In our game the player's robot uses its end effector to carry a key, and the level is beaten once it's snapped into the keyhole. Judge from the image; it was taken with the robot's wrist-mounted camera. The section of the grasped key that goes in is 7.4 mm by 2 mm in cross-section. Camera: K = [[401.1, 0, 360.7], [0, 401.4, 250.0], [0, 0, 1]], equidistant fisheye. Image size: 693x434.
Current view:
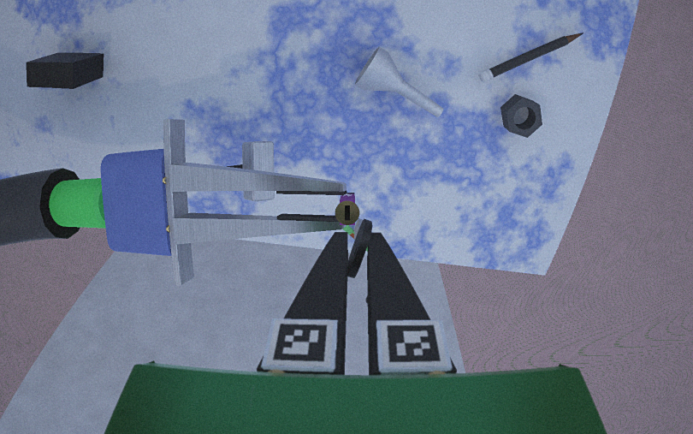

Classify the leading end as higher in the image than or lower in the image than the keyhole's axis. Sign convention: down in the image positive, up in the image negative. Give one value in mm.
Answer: +1.7
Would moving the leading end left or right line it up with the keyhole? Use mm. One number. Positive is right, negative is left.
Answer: -5.5
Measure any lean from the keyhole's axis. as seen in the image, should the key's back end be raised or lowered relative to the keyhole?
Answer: it should be raised.
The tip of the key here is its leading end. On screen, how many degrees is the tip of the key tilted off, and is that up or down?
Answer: 2°, up
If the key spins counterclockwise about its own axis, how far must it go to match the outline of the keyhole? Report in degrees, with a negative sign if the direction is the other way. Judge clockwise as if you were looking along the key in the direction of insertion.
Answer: +19
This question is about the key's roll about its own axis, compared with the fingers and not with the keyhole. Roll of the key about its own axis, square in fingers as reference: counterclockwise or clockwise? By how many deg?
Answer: clockwise, 19 deg
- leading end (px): [358, 224]
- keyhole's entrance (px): [347, 212]
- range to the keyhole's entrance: 21.8 cm
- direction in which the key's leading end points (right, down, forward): [-0.02, -0.30, 0.95]
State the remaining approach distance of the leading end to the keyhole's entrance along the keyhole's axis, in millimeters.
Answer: Hard to tell from nearly end-on: probably 8 to 31 mm. A side view would settle it.
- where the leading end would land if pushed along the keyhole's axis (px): [357, 216]
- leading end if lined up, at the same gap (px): [346, 221]
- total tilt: 2 deg
